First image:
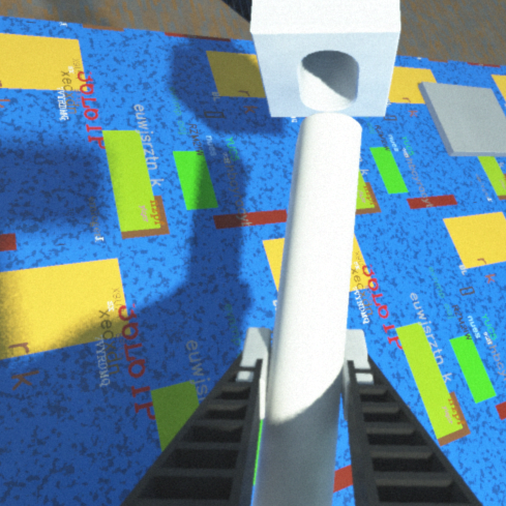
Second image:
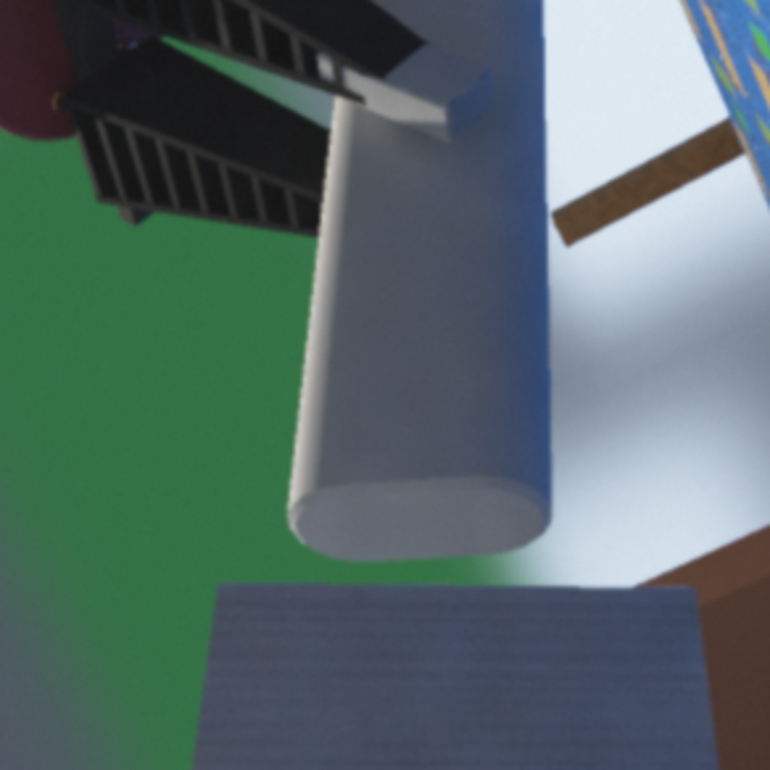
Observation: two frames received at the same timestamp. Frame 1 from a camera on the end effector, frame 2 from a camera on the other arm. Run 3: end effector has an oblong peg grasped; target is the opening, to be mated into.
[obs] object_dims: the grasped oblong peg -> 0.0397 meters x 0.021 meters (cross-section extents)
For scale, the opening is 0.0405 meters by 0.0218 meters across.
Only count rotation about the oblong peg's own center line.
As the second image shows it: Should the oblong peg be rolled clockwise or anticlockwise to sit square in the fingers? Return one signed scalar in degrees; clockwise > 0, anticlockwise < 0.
6

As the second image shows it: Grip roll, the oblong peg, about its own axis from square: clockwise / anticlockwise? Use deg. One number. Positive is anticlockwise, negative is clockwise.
6

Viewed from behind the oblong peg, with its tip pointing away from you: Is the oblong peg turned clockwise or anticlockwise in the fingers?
clockwise

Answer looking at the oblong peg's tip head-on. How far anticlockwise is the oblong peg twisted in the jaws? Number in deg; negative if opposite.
6
